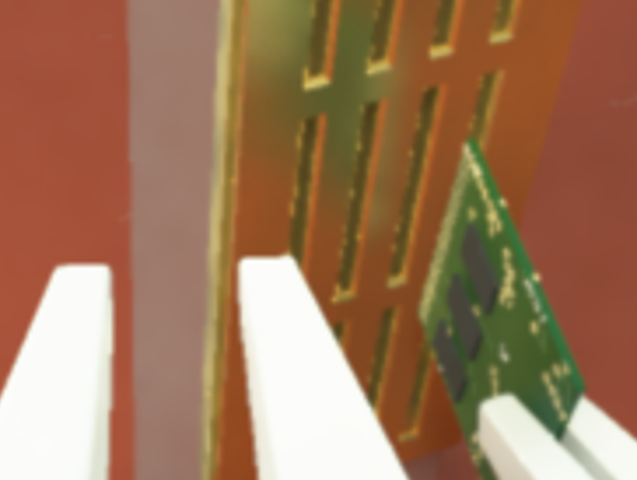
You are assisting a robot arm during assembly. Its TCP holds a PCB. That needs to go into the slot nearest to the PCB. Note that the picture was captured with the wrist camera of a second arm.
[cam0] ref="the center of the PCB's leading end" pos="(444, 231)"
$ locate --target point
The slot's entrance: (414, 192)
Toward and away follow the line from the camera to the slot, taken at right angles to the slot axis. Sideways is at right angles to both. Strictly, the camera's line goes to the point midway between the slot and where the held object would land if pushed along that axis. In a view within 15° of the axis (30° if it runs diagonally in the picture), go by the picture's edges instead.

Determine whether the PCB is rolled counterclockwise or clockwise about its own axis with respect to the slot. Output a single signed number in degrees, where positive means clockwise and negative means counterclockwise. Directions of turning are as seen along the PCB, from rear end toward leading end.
0.0
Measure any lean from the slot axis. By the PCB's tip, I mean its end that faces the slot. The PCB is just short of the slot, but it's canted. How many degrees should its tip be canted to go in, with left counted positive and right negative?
+9.3°
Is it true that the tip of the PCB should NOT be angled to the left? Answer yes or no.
no
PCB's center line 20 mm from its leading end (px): (480, 319)
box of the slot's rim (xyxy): [389, 86, 443, 285]
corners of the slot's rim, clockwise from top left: (426, 91), (443, 86), (404, 281), (389, 285)
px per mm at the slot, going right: 5.4
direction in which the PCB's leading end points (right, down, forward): [-0.21, -0.78, 0.59]
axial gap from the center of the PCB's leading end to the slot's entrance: 11.6 mm
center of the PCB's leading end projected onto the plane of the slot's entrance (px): (415, 188)
